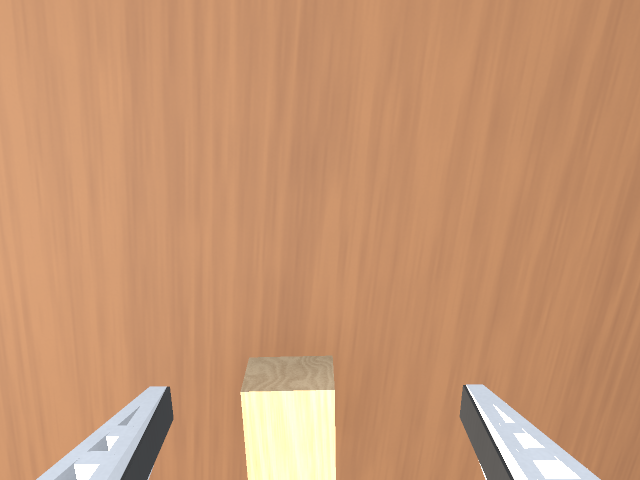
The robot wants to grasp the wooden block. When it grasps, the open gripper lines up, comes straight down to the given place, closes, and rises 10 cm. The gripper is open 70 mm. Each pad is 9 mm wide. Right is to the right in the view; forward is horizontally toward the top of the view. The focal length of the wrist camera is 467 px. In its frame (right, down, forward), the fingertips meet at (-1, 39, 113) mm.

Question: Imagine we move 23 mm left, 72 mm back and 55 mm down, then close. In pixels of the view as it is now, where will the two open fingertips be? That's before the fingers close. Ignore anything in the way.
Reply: (170, 469) and (345, 467)

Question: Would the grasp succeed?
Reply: No
